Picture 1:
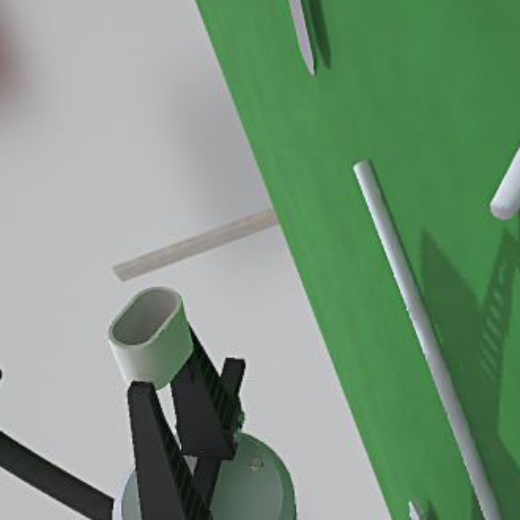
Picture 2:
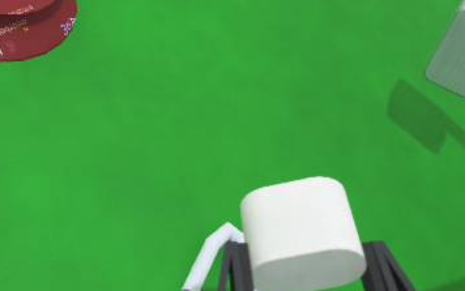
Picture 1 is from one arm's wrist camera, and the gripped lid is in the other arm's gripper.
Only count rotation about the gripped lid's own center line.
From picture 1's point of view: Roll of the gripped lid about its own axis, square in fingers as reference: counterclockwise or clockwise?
clockwise
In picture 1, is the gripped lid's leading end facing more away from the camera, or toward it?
toward
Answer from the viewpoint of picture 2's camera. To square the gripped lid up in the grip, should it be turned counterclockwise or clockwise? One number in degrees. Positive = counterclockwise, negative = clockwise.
-19
